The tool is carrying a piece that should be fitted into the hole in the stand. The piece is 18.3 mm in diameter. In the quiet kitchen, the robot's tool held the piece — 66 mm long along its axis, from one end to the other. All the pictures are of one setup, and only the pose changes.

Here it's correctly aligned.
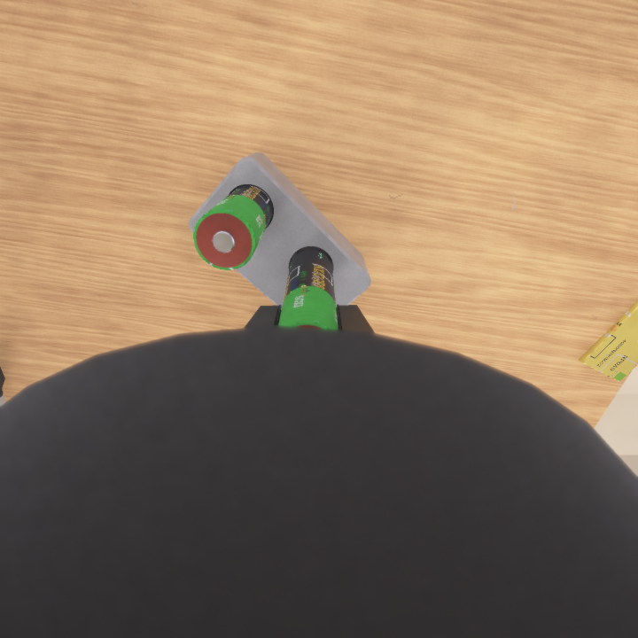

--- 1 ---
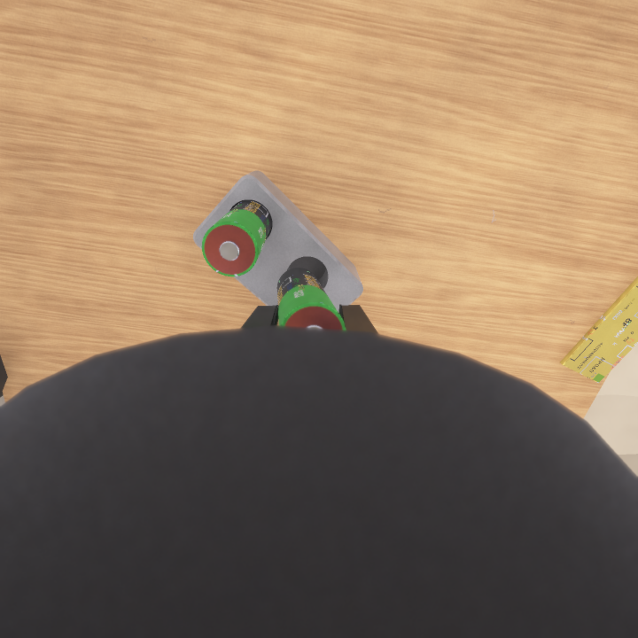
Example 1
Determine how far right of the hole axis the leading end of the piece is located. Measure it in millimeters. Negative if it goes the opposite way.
-4.0
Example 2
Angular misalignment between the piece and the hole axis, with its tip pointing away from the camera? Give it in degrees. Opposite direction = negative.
+9
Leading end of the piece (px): (298, 288)
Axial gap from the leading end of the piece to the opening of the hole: 12.7 mm

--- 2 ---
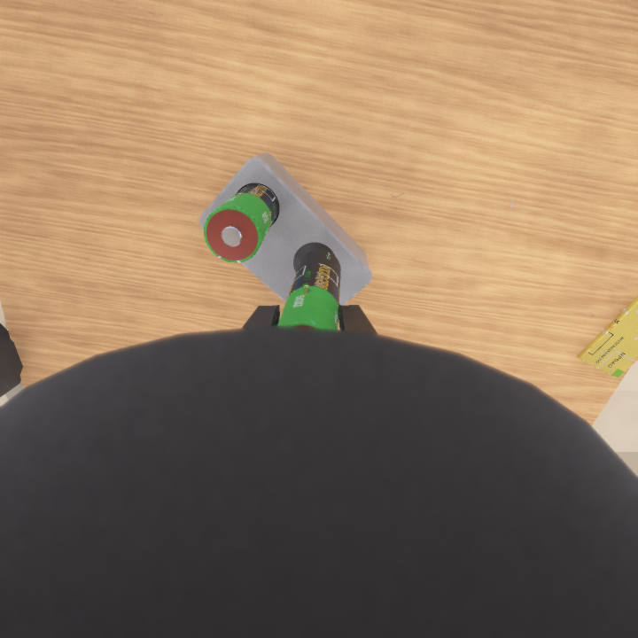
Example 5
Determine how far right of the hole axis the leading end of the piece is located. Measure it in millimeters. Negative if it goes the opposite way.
+2.4
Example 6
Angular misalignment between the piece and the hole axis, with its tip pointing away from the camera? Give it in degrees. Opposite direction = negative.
0
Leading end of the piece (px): (319, 269)
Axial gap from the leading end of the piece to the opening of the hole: 10.8 mm

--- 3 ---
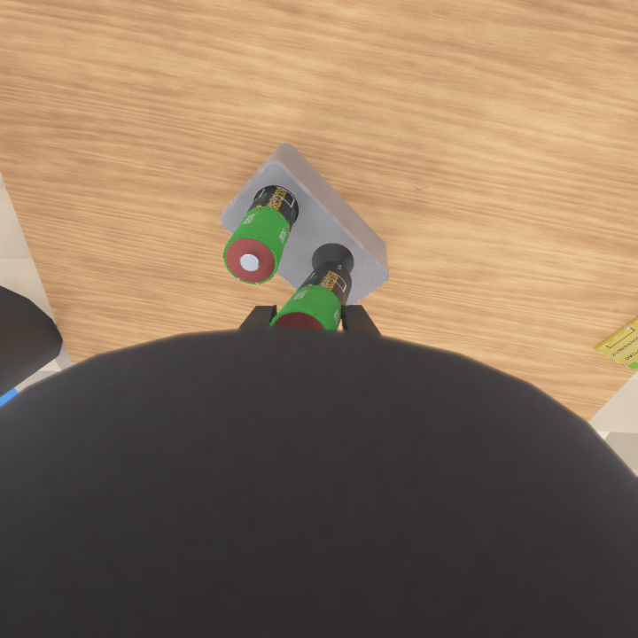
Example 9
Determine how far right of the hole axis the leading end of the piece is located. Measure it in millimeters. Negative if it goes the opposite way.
+0.3
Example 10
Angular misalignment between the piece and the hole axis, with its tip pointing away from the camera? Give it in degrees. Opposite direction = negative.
+17
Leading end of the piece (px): (330, 282)
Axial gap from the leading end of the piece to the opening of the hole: 14.6 mm

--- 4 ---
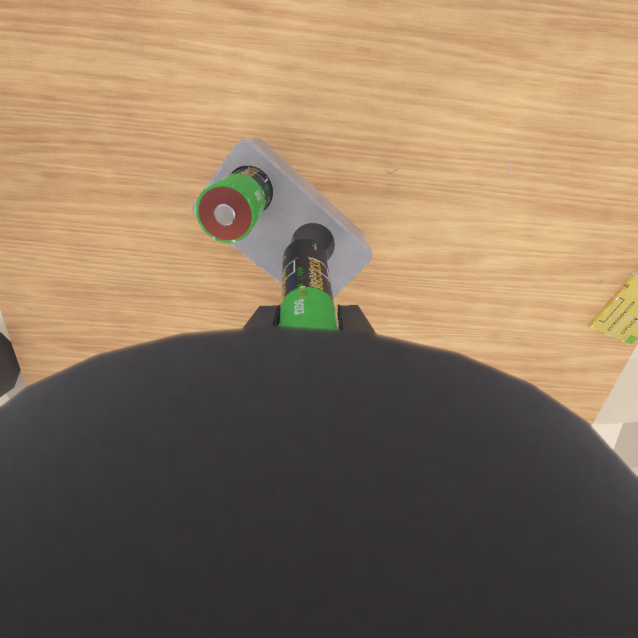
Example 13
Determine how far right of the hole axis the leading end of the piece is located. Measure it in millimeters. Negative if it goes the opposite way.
-3.1
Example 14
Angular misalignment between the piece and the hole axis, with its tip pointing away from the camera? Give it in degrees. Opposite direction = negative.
-7
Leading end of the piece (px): (304, 258)
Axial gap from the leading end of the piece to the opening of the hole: 11.5 mm

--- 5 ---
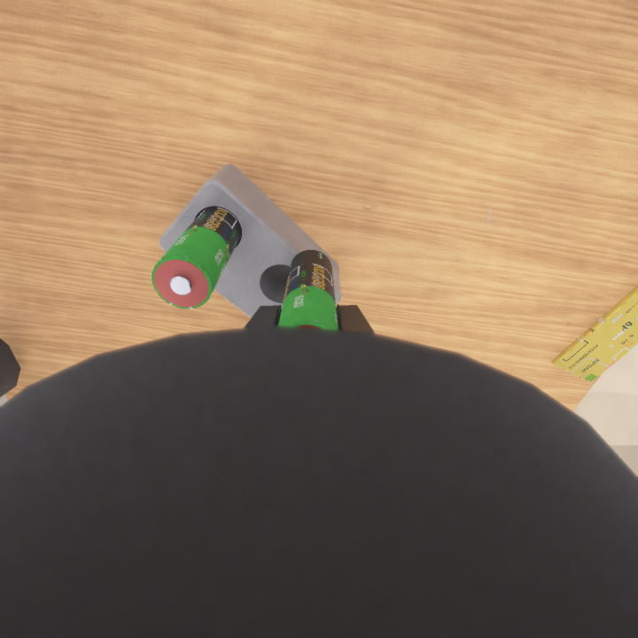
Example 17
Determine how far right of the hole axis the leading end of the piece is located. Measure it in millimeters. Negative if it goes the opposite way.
+11.8
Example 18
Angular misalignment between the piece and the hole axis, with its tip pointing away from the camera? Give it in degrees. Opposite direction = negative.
+6
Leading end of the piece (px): (311, 270)
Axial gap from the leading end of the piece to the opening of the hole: 1.1 mm

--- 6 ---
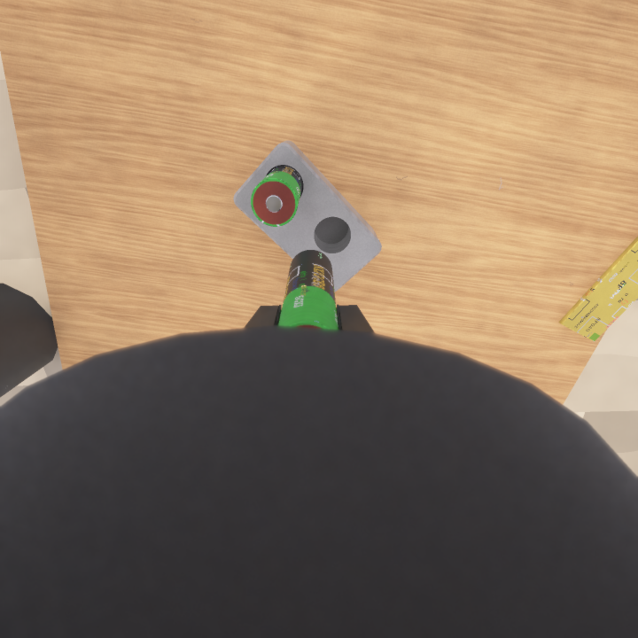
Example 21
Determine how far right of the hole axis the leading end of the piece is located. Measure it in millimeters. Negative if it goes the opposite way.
-10.9
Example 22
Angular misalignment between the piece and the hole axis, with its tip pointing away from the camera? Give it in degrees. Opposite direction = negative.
0
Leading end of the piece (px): (311, 270)
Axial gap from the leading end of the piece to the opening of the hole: 43.4 mm

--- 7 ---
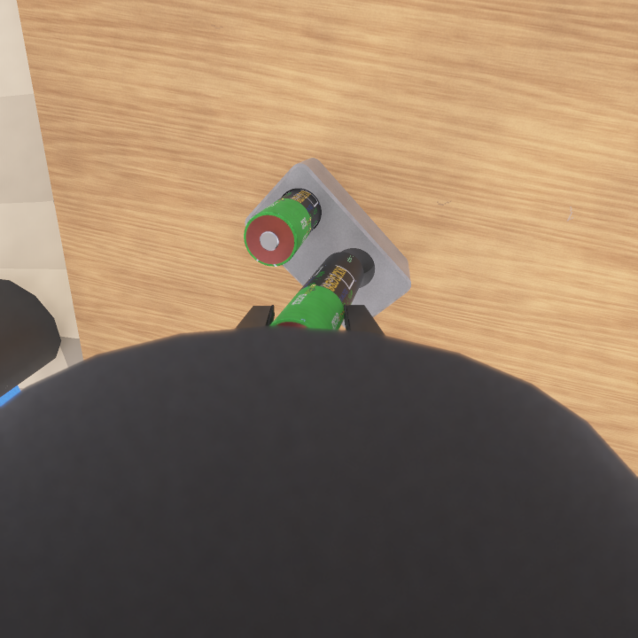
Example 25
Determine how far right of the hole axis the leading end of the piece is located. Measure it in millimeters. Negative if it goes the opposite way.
-4.1
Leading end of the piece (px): (342, 272)
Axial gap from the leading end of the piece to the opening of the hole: 12.5 mm
